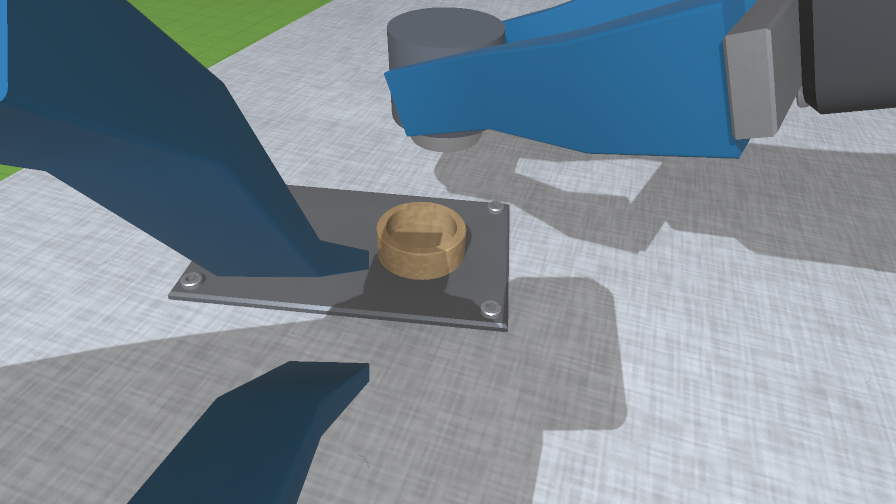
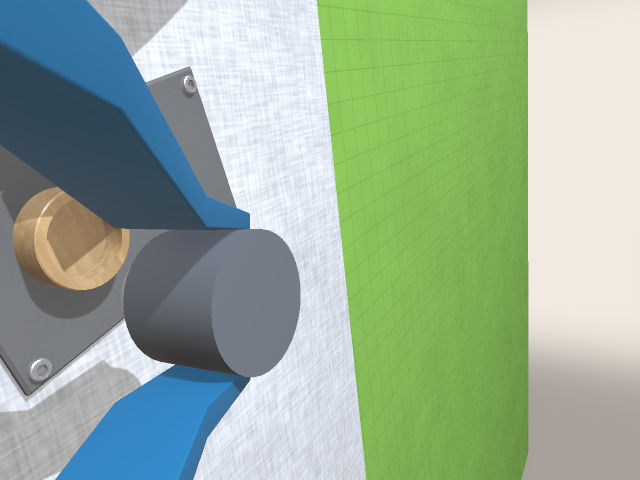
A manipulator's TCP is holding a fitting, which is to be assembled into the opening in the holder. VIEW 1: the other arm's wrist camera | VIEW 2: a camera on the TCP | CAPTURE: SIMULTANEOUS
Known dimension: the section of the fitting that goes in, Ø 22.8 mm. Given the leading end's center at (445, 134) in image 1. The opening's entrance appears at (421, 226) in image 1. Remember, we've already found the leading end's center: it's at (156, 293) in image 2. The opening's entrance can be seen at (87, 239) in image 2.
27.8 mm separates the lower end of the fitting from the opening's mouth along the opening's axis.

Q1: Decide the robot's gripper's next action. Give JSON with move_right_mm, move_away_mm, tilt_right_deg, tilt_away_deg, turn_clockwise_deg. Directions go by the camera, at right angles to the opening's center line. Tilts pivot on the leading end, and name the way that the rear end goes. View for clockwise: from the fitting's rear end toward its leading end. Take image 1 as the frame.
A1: {"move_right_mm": -6.7, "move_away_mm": -10.9, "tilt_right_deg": 2, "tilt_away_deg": 2, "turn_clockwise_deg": 0}
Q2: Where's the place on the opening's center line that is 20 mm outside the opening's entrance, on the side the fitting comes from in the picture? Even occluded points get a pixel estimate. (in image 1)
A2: (422, 173)
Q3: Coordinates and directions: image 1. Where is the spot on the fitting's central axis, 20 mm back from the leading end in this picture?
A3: (445, 72)
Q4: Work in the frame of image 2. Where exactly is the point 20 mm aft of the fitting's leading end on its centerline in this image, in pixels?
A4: (216, 298)
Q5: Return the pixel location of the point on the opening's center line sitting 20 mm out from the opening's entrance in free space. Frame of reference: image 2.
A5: (134, 242)
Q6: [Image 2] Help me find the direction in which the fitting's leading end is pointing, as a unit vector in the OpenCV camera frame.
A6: [-0.87, 0.00, 0.50]
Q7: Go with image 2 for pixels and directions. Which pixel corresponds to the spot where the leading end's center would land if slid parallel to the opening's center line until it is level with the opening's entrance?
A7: (88, 283)
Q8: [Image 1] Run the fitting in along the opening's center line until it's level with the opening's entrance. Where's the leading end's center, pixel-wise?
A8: (442, 208)
